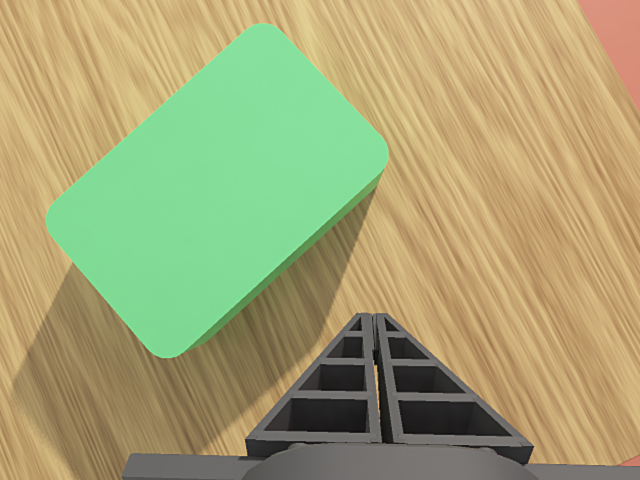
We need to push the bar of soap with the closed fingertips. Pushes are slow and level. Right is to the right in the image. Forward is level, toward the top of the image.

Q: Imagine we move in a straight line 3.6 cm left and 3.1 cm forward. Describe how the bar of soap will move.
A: It slides along with almost no turn.
